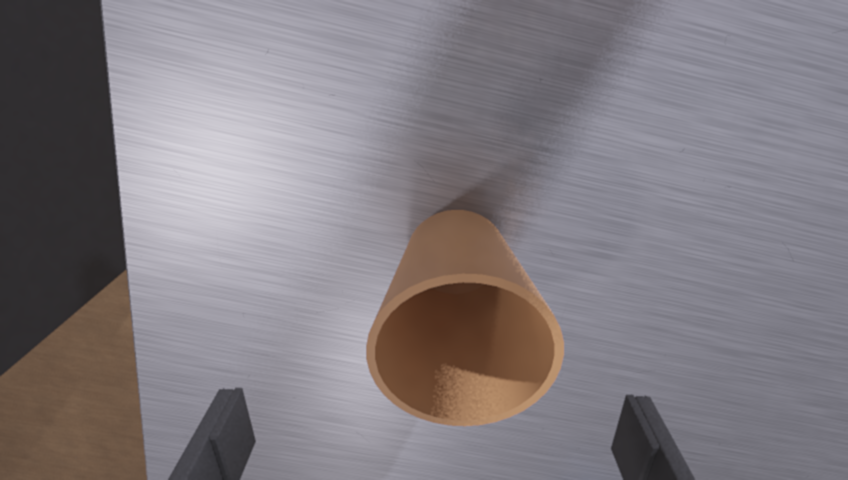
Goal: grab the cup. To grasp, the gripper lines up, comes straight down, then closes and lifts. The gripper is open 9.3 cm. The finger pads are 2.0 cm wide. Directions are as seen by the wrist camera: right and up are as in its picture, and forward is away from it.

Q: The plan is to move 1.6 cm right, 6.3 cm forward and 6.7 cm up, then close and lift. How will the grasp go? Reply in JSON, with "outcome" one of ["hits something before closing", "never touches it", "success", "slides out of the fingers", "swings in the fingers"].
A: {"outcome": "never touches it"}
